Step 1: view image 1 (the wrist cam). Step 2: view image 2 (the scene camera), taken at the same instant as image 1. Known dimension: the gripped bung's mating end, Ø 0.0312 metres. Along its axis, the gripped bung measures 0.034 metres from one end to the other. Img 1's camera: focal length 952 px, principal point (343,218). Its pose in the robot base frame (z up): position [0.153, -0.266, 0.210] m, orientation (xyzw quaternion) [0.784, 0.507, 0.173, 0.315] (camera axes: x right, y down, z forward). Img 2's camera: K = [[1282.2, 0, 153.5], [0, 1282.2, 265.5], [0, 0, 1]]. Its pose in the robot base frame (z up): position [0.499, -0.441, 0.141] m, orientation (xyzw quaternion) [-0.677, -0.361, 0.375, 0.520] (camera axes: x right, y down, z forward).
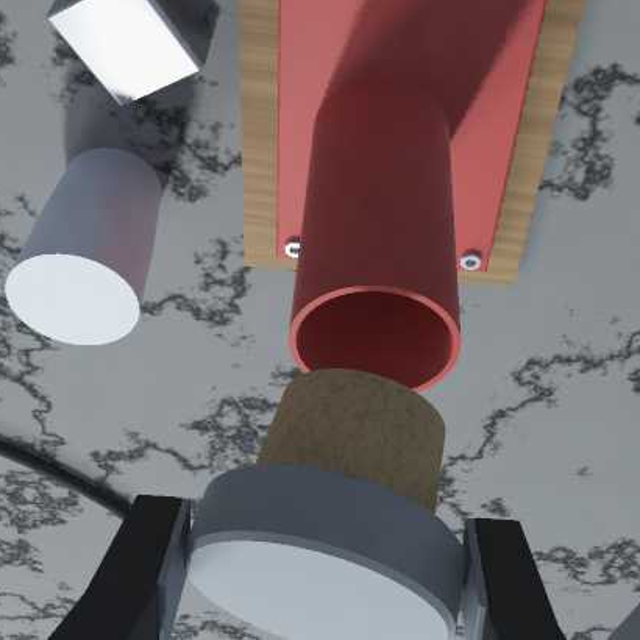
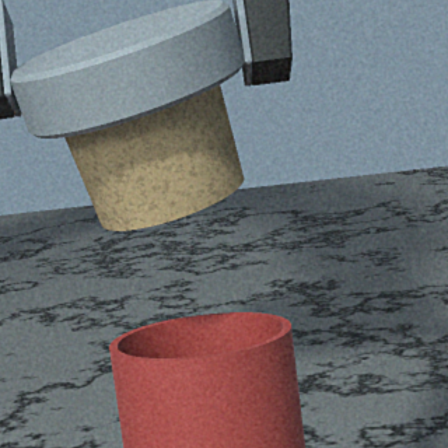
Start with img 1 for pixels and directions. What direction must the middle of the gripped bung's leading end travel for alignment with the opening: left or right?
right

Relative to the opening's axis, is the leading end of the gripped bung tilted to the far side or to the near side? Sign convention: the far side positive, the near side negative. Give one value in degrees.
-6

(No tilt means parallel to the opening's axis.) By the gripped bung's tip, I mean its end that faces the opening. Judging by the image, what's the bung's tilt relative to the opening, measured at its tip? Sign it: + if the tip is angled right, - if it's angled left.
11°

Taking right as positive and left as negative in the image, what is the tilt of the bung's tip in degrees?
11°

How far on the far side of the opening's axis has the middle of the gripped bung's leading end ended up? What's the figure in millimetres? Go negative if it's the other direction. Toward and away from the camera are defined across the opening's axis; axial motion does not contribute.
-10.2

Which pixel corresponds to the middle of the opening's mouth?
(374,345)

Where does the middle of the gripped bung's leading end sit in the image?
(363,416)

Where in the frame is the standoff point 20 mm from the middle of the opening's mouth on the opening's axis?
(371,427)

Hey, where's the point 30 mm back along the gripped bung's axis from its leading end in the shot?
(320,581)

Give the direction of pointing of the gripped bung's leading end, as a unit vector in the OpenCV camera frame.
[0.24, -0.73, 0.64]

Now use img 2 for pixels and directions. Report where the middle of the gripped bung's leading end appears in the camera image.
(172,200)

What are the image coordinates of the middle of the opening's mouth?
(199,335)

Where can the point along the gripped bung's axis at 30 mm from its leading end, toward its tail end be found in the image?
(123,54)

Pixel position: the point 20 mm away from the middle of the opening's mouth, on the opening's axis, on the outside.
(186,232)

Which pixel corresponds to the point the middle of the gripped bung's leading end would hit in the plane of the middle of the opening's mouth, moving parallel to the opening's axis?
(188,324)

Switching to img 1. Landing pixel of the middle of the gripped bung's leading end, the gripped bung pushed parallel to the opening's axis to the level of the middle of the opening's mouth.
(367,311)
